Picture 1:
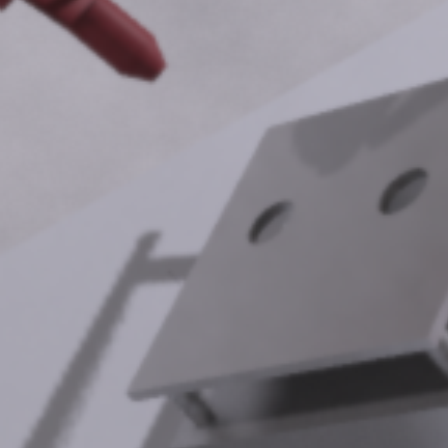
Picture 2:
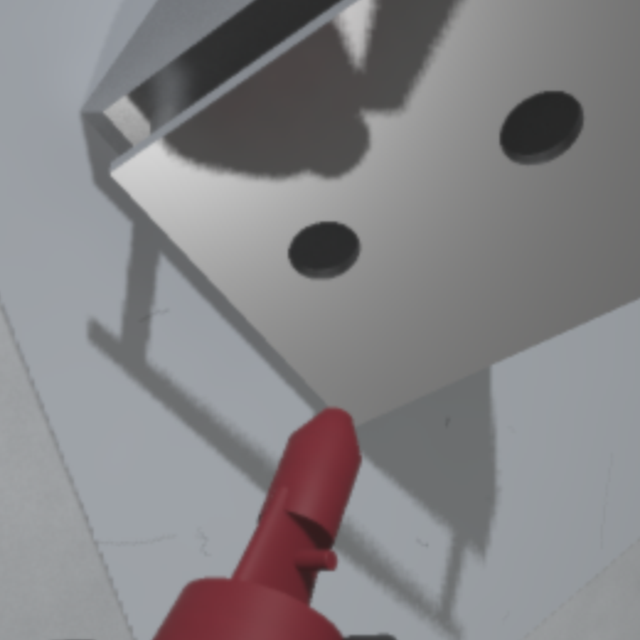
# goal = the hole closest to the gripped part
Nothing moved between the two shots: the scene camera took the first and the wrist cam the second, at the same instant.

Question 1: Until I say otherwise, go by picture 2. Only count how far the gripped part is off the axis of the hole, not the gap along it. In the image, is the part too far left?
Yes
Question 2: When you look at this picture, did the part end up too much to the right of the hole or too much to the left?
left
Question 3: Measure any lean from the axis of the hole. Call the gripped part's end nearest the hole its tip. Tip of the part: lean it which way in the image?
Left
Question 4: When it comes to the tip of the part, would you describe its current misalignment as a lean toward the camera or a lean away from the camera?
Toward
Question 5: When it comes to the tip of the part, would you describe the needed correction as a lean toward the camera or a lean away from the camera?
Away
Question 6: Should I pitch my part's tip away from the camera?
Yes.
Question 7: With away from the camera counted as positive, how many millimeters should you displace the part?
3.7 mm
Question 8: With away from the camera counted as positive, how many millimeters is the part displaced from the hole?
-3.7 mm
